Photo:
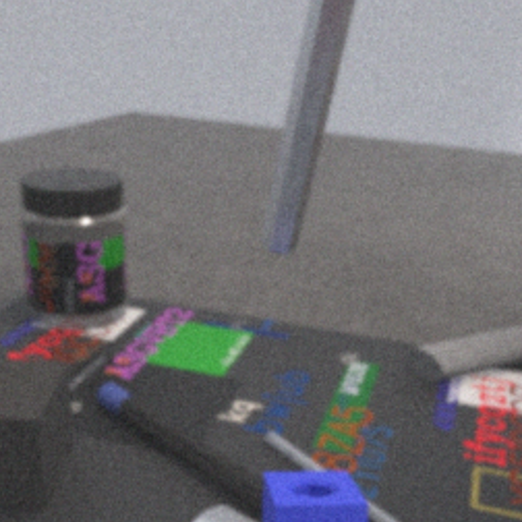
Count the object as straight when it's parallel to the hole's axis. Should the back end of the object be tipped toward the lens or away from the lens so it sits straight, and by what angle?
Away from the lens, 23°

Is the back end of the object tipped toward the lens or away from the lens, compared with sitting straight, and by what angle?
Toward the lens, 23°

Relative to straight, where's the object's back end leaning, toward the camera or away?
It's leaning toward the camera.

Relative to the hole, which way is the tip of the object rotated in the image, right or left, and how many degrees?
Left, 11 degrees

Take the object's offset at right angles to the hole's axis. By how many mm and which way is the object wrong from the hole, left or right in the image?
4.8 mm left

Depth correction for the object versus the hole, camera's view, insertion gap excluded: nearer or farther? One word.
nearer

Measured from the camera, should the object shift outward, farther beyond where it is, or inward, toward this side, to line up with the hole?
Inward

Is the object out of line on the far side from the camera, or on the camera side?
On the far side from the camera, 15.6 mm.
